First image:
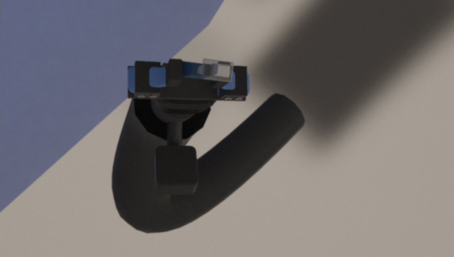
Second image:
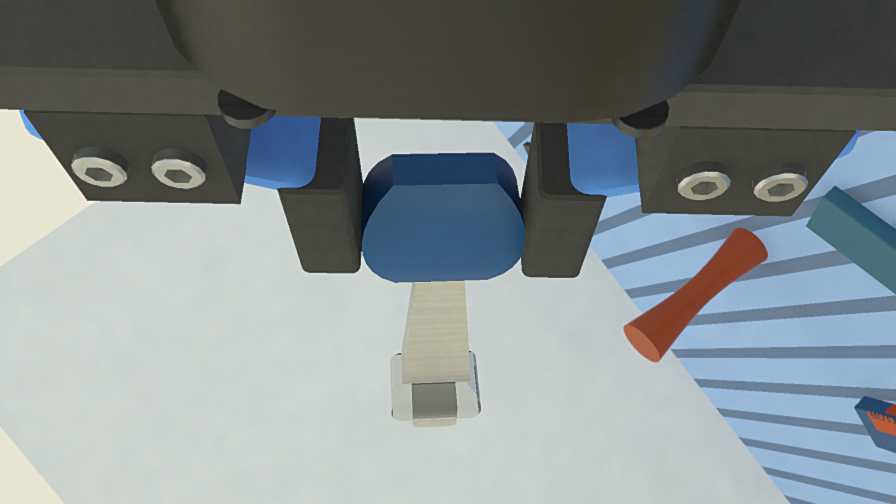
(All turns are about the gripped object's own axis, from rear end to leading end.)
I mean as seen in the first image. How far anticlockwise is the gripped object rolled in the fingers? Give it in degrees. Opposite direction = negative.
-4.4
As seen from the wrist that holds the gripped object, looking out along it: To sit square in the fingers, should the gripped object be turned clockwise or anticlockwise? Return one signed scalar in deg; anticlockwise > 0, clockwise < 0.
-4.4
